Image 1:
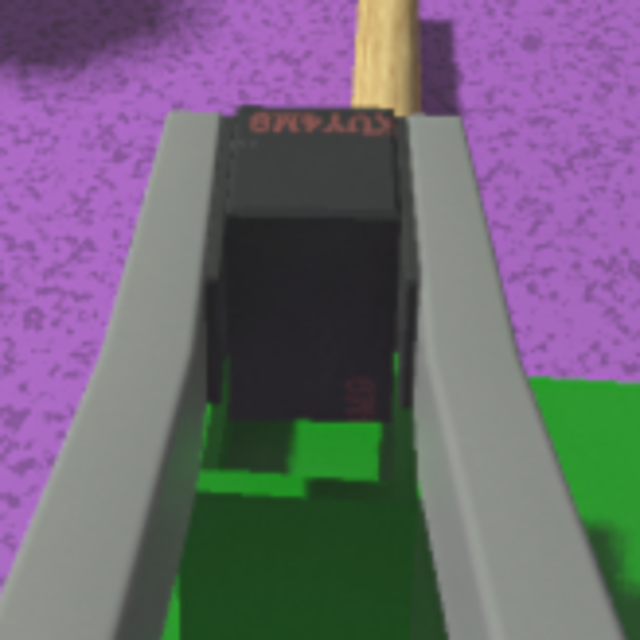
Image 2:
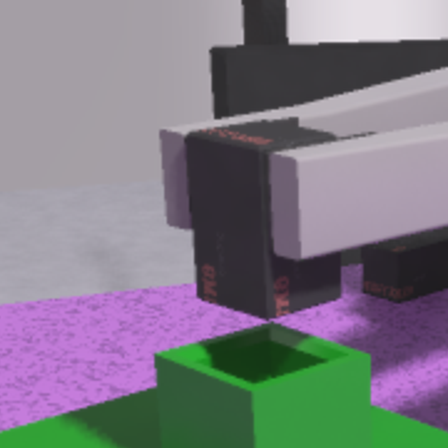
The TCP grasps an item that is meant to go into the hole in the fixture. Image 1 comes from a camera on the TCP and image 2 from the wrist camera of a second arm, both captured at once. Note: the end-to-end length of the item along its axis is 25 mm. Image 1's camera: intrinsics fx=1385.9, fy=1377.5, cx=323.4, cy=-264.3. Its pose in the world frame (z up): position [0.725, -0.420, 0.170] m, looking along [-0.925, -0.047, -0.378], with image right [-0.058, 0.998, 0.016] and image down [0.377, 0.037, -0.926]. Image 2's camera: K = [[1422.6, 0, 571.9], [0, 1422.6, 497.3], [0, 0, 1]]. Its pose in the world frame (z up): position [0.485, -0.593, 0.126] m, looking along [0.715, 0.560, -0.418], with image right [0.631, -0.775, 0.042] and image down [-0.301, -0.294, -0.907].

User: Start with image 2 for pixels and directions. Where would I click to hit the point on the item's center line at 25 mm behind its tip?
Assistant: (262, 135)

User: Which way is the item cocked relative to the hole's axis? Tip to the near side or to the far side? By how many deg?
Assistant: 0.0°

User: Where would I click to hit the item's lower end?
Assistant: (270, 300)

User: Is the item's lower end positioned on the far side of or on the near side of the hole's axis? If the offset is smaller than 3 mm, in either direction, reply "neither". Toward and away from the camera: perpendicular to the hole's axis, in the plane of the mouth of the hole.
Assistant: neither

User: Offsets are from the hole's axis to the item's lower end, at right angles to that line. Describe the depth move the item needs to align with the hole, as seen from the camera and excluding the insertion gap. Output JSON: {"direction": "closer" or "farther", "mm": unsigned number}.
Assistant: {"direction": "closer", "mm": 2.2}

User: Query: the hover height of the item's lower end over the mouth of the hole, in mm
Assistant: 7.8 mm

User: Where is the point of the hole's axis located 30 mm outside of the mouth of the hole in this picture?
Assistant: (252, 158)

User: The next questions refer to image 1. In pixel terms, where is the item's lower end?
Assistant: (311, 361)

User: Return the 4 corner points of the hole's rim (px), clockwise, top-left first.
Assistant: (235, 333), (382, 342), (379, 469), (217, 459)

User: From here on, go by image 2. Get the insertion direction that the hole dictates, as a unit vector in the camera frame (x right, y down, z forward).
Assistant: [-0.04, 0.91, 0.42]

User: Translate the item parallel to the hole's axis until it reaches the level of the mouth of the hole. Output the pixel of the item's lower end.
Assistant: (272, 349)

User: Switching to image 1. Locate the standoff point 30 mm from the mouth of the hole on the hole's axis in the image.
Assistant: (307, 164)

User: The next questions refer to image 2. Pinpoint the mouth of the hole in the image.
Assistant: (262, 354)

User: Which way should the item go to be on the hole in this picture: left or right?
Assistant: left

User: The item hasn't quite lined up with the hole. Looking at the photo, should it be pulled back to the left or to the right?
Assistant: It should be pulled back to the left.

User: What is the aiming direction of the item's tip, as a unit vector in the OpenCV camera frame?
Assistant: [-0.04, 0.91, 0.42]

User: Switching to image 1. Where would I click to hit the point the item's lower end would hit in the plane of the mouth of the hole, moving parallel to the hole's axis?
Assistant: (310, 419)

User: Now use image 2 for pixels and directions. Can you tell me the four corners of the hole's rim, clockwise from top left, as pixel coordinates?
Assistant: (187, 353), (269, 331), (337, 354), (255, 379)

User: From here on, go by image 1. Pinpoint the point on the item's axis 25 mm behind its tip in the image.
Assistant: (314, 158)

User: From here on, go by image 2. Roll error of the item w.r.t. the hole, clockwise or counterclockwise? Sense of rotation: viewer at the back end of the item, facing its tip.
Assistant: Counterclockwise

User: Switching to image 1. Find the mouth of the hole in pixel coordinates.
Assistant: (304, 397)
